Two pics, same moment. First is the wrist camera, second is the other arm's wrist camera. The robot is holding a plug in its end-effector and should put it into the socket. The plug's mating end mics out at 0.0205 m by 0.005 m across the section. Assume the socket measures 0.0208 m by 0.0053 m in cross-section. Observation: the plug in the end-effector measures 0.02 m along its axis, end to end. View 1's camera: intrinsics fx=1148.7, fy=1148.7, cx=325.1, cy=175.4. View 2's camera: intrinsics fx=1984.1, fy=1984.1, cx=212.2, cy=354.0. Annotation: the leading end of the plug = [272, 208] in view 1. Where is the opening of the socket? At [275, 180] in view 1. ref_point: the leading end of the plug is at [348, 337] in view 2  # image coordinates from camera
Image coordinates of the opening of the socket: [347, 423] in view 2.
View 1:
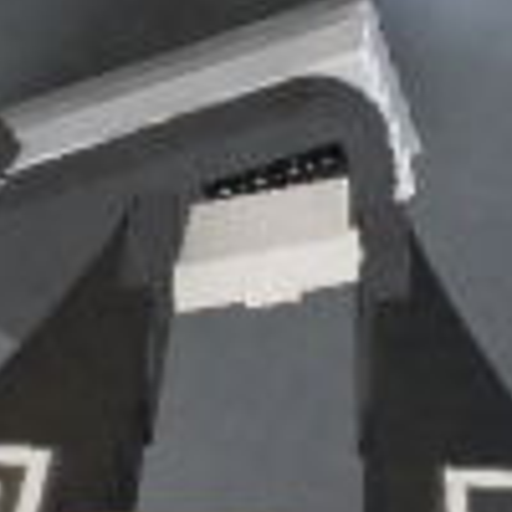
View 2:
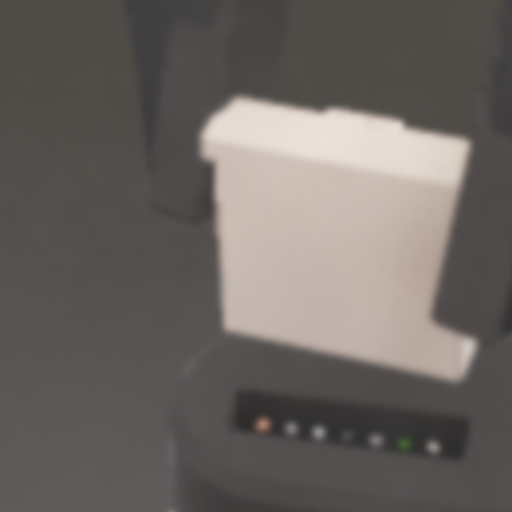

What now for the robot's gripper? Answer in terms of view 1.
Roll the plug 8.1° counterclockwise, as seen from its back end. Then push it straight in.

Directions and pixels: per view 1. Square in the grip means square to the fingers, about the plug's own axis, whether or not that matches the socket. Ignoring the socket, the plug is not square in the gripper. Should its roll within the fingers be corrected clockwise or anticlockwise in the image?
Clockwise

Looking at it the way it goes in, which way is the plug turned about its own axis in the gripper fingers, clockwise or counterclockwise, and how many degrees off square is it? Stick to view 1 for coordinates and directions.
14.5° counterclockwise

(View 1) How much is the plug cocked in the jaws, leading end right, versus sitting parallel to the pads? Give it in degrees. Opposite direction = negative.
0.1

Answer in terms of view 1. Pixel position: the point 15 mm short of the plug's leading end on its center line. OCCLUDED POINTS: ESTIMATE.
[268, 255]

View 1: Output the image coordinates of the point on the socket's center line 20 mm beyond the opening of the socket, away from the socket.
[269, 237]

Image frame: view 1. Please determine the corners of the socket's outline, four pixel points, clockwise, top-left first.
[198, 186], [340, 139], [353, 174], [212, 219]

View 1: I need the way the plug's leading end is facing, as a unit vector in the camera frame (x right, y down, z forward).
[-0.01, -0.35, 0.94]

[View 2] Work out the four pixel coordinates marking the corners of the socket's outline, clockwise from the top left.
[236, 387], [471, 417], [463, 461], [223, 429]

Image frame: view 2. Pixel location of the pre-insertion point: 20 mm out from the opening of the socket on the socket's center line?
[349, 246]

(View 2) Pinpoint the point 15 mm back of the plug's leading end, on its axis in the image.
[349, 195]

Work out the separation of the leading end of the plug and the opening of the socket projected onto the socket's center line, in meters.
0.0101 m

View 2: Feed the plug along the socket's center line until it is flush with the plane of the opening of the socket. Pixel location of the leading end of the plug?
[347, 423]

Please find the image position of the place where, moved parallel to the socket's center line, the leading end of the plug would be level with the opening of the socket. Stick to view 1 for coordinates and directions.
[276, 180]
